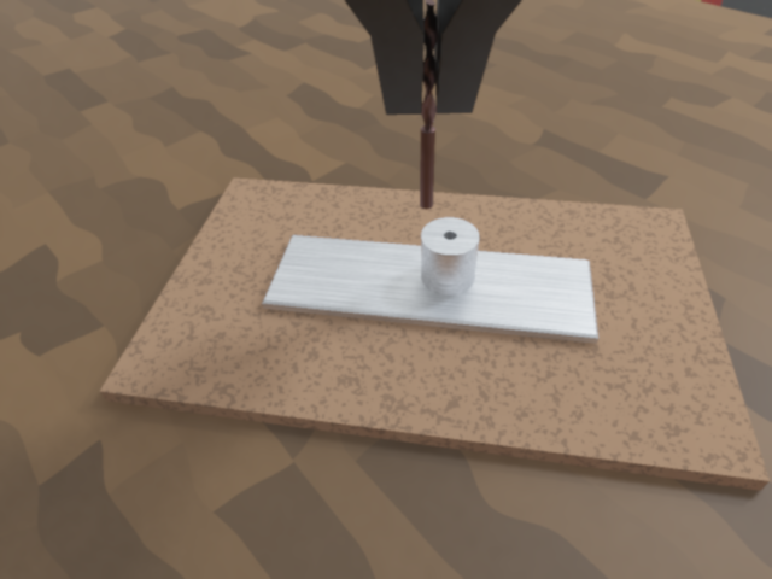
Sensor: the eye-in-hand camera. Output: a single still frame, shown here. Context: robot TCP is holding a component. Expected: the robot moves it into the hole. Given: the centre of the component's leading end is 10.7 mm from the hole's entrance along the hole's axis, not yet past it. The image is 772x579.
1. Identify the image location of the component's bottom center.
(426, 206)
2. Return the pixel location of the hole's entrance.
(450, 235)
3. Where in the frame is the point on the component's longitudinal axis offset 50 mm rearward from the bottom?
(429, 21)
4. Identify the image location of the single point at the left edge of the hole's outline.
(443, 235)
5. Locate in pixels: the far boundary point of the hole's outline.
(450, 231)
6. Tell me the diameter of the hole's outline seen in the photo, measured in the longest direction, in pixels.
14 px
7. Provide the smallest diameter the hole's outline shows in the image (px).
9 px
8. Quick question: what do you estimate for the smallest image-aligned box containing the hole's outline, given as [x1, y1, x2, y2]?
[443, 231, 457, 240]
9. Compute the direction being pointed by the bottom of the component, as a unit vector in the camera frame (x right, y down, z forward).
[0.04, 0.71, 0.70]
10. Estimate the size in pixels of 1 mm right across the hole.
3.4
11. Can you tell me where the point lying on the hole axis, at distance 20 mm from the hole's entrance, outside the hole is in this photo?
(453, 178)
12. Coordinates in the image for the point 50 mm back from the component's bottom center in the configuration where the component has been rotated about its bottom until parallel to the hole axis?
(429, 21)
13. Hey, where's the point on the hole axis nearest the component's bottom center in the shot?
(451, 206)
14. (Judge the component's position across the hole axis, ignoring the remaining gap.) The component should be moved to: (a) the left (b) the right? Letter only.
b
